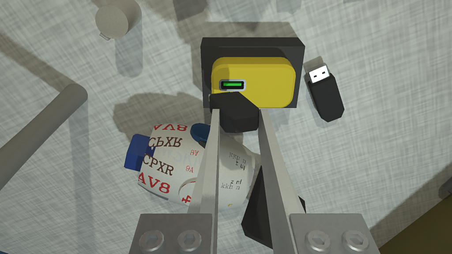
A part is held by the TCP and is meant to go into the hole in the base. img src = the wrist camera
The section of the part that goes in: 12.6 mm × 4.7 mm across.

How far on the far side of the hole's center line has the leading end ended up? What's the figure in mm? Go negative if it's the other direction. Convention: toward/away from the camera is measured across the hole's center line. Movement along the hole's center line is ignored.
3.8

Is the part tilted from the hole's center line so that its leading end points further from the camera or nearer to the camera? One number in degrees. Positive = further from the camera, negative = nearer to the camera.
8

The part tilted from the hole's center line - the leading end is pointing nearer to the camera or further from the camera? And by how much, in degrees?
Further, 8°

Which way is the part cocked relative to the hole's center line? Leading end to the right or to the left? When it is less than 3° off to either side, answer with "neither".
Left

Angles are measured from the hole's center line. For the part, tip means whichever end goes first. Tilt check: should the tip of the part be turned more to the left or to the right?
right

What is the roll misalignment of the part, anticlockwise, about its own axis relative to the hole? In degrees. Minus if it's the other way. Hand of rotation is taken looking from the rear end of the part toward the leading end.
0

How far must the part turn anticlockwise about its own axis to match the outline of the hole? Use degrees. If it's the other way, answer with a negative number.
0

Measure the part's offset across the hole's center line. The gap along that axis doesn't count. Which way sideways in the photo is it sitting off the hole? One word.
left

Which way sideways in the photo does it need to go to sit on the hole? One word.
right
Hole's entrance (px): (232, 85)
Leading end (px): (219, 96)
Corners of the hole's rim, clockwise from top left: (220, 81), (244, 81), (243, 89), (221, 89)
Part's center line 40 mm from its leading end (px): (245, 123)
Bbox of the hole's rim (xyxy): [220, 81, 244, 89]
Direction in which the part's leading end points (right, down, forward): [-0.29, -0.38, 0.88]
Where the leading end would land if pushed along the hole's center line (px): (219, 91)
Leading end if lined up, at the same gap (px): (232, 90)
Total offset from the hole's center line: 8.1 mm
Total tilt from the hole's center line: 19°
